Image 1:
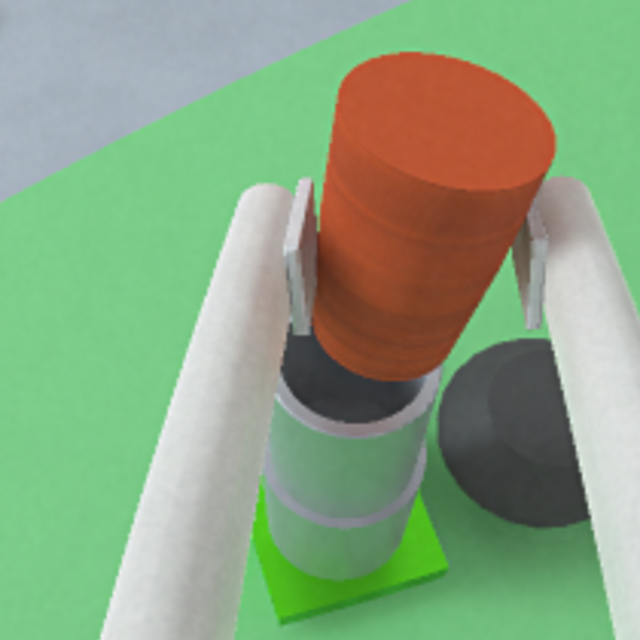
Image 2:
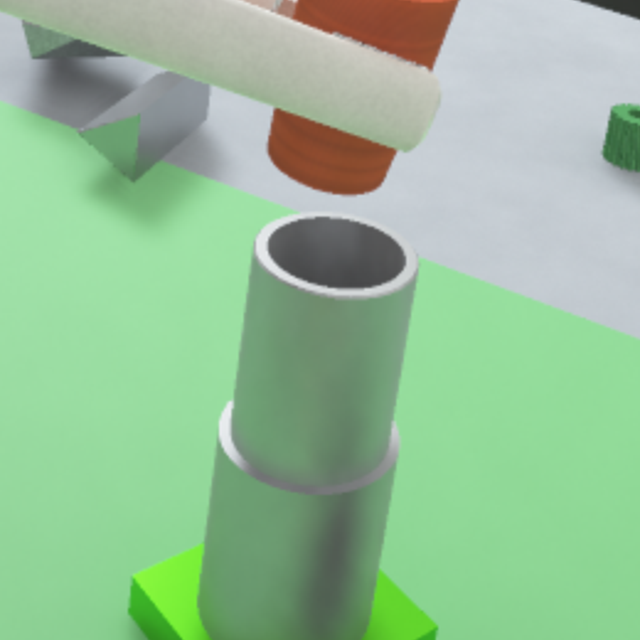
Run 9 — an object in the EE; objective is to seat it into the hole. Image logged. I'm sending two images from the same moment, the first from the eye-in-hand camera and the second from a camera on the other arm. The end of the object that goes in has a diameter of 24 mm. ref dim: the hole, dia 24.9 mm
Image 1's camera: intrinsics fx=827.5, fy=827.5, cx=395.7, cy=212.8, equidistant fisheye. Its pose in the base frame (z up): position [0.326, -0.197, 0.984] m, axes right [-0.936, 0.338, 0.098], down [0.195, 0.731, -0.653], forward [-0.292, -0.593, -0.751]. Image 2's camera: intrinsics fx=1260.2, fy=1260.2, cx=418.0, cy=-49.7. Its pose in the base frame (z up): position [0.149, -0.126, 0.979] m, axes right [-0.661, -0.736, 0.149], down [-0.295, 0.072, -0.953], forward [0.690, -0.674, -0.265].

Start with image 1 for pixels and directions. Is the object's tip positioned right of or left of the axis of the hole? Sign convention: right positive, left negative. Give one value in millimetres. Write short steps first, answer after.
Leading end at [384, 321], hole at [354, 356]
Gap along the axis ≈ 19.6 mm
Pushed straight in, it lands at [373, 388]
Its miss has a component of 23.4 px right
Scale that way ≈ 6.15 px/mm
Offset = 23.4 / 6.15 = 3.8 mm
Answer: 3.8
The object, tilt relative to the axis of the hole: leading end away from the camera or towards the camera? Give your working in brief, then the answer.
If it were straight, the object would be seen about 34° from end-on
It's seen about 41° from end-on
Its top leans 41 - 34 = 7° away from the camera, so its leading end points towards the camera
Answer: Towards
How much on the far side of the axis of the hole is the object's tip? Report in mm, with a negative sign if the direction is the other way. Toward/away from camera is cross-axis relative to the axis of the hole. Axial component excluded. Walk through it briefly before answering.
Image 1: leading end at [384, 321], hole at [354, 356]
Image 2: leading end at [326, 160], hole at [337, 251]
Let g be the gap along the axis, d the offset away from image 1's camera, and s the offset to the right in image 1
s ≈ 3.8 mm
In image 1 it looks 5.4 mm out along the axis: 0.52 g + 0.86 d - 0.02 s = 5.4
In image 2 it looks 14.6 mm out along the axis: 0.87 g + 0.15 d - 0.46 s = 14.6
Solving: g = 19.8 mm, d = -5.6 mm
Answer: -5.6
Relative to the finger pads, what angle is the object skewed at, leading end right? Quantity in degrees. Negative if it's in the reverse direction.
-14
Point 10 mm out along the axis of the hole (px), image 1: [357, 323]
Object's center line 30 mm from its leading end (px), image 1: [435, 159]
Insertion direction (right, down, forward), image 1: [-0.10, 0.65, 0.75]
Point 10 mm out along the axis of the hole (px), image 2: [344, 200]
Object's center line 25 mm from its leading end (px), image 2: [367, 29]
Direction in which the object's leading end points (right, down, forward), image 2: [-0.29, 0.90, 0.32]
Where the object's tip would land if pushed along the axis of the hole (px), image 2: [311, 263]
